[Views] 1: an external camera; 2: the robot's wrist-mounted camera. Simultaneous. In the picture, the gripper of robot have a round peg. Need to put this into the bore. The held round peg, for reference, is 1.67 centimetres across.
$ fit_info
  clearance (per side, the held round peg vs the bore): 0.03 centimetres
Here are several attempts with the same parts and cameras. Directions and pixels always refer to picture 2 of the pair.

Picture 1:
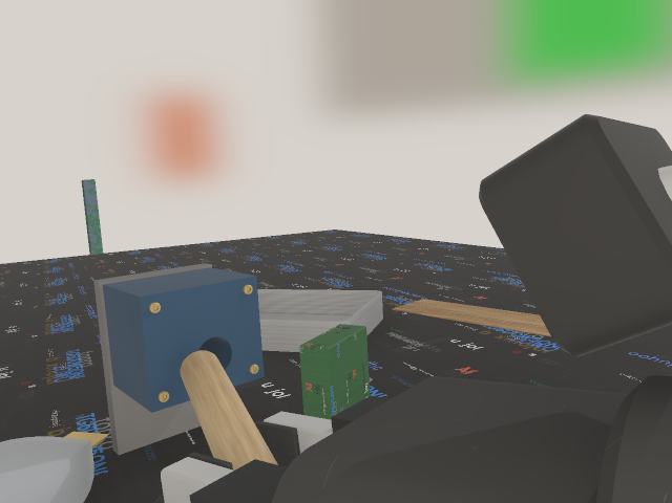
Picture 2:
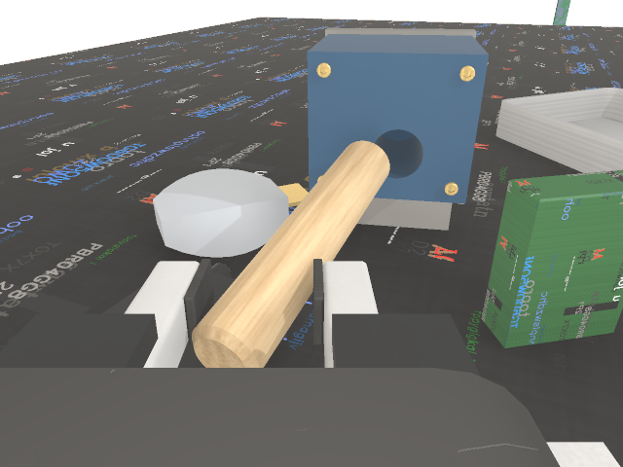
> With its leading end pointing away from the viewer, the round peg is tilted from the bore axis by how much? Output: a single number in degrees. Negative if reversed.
-10.6

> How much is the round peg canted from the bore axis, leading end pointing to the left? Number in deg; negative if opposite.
-14.5

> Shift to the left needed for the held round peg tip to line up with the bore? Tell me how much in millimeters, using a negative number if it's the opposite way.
-9.4
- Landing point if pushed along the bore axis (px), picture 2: x=368, y=157

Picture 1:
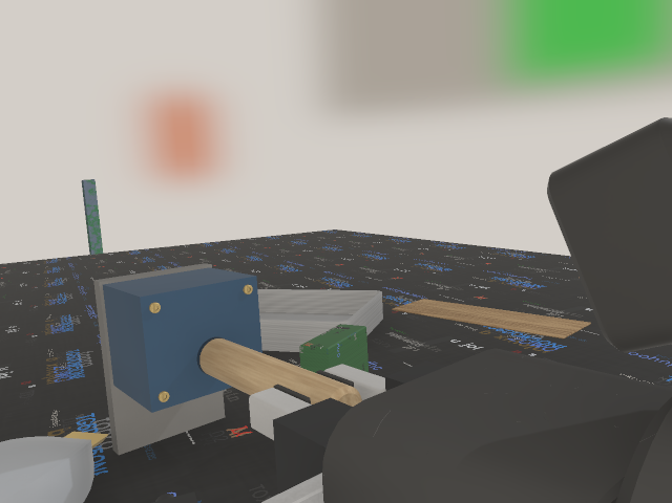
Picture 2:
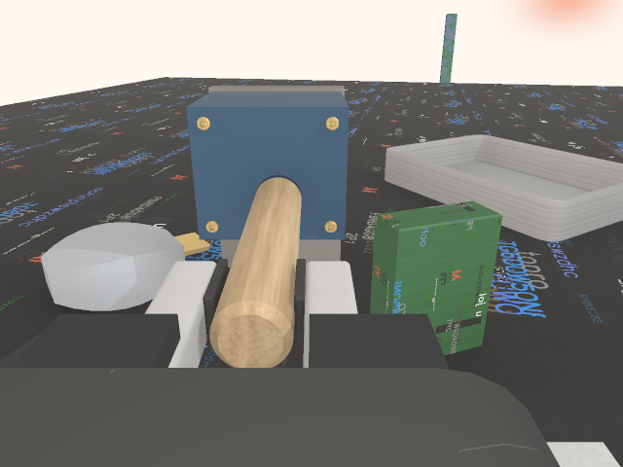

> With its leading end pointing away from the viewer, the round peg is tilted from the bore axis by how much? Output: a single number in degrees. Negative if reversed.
0.0

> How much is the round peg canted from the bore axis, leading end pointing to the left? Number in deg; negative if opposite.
0.0

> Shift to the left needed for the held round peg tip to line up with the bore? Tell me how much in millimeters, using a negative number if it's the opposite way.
0.0
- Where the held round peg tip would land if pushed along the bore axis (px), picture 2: x=278, y=198

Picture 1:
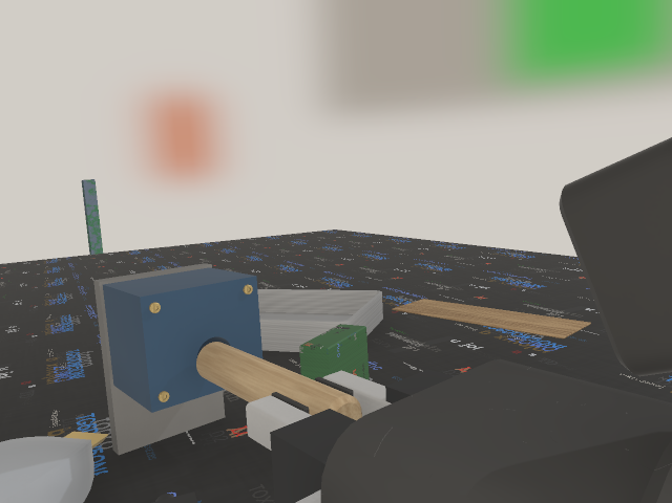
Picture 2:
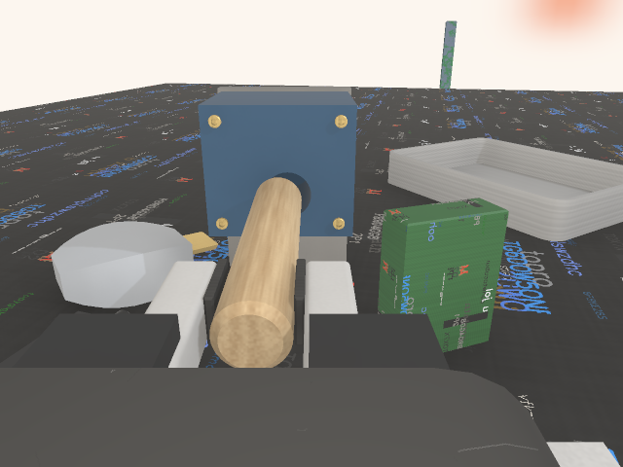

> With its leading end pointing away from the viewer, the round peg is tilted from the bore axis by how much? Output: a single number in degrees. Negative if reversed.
-0.8

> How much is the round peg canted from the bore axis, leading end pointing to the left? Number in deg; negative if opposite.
0.1

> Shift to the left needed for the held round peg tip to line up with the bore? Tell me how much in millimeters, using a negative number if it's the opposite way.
-3.1
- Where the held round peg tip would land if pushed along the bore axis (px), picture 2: x=279, y=195

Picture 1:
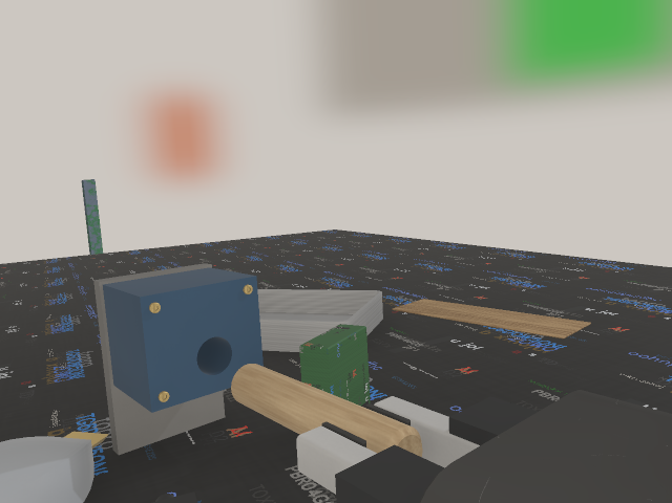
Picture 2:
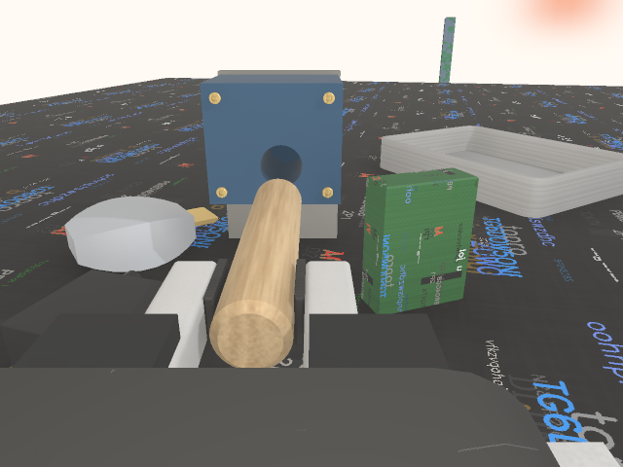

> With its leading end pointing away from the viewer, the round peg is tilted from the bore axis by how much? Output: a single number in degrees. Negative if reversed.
0.0

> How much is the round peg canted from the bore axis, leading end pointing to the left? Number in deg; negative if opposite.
0.0

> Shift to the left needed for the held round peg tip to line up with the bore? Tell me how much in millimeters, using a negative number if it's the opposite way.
1.8
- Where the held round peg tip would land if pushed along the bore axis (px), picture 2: x=282, y=180

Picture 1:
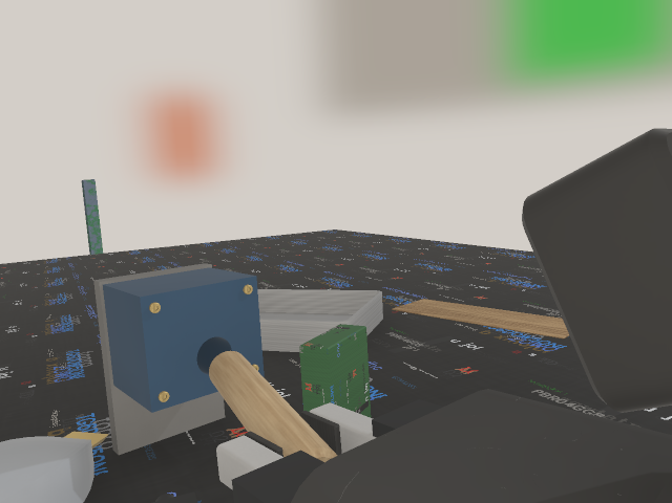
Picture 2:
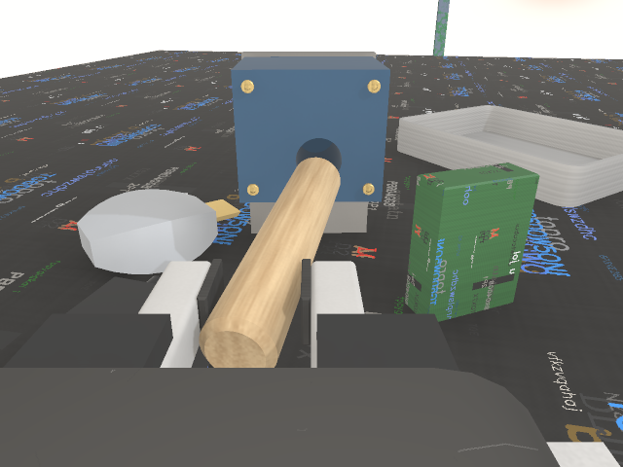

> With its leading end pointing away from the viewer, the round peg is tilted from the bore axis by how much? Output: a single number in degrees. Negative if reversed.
-3.7

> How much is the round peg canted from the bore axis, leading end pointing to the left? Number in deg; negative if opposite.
-13.0

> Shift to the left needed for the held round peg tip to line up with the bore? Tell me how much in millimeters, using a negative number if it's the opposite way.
-1.0
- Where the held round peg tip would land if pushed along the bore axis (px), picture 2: x=316, y=167

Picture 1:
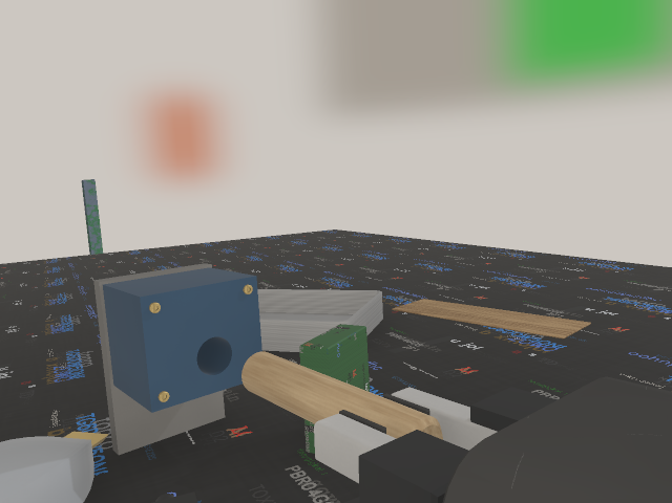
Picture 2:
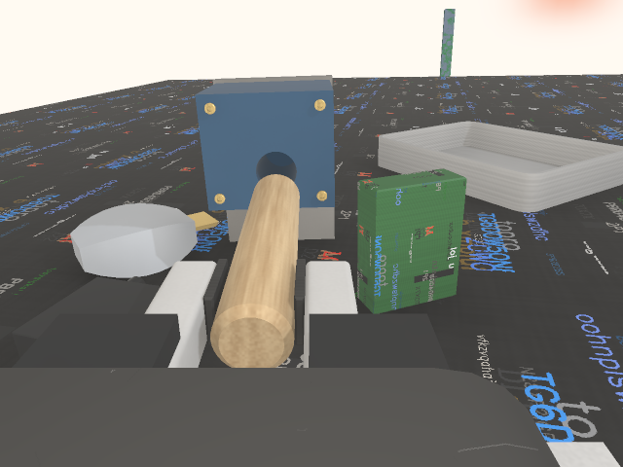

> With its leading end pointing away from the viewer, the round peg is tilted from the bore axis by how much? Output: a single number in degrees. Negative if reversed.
-1.0

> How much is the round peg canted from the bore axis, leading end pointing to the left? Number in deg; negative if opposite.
0.8

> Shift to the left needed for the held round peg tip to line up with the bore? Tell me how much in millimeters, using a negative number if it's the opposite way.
2.2
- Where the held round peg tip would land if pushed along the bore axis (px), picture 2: x=281, y=171
